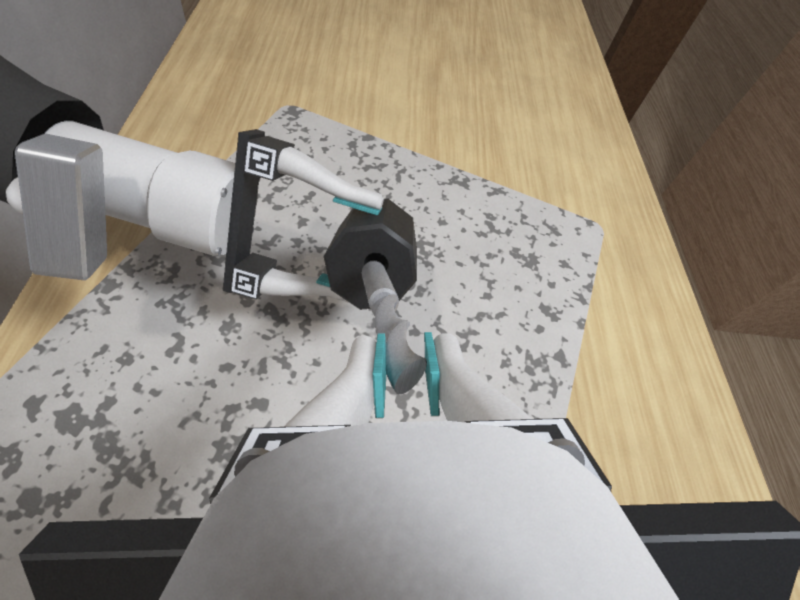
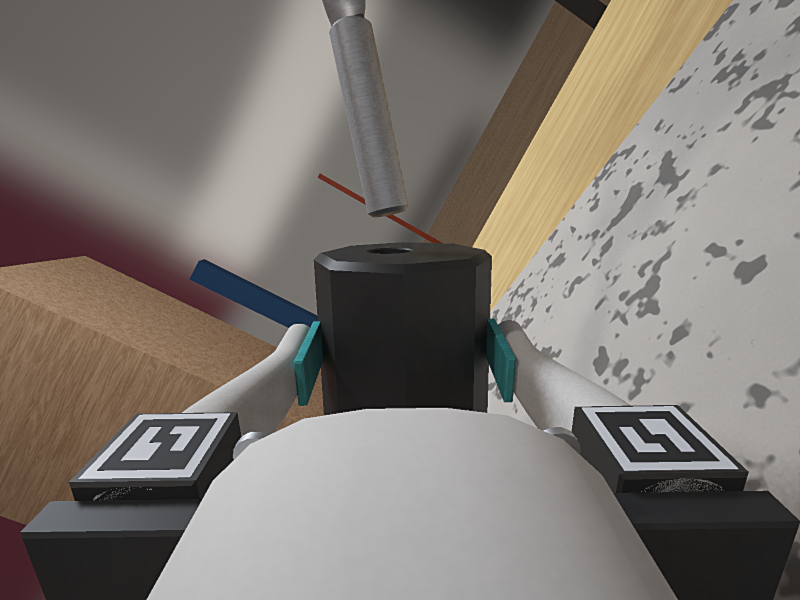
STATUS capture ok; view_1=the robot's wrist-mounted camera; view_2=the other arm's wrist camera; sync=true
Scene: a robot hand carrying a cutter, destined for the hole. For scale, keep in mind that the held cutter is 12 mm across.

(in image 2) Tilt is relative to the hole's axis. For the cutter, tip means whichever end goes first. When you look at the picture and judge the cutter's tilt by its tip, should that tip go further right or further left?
The tip should go further left.
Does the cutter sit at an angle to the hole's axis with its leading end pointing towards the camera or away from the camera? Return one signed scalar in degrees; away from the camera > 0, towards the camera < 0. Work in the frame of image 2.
-7.7
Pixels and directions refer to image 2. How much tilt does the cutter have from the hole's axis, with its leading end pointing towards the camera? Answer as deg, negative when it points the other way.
7.7
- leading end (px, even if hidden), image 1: [373, 272]
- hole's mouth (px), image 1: [375, 264]
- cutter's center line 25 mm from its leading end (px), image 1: [377, 285]
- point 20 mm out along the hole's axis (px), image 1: [372, 279]
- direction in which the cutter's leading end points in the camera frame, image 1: [-0.14, -0.30, 0.94]
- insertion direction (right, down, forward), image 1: [0.03, -0.44, 0.90]
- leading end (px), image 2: [389, 213]
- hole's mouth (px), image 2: [389, 250]
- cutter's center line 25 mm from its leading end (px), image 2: [370, 126]
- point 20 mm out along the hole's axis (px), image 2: [387, 180]
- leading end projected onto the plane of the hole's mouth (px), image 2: [390, 250]
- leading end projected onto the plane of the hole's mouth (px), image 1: [375, 264]
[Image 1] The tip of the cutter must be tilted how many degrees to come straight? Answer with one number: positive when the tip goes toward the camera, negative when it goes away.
+10.6°
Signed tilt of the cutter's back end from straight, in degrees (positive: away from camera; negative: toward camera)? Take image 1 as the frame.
-10.6°
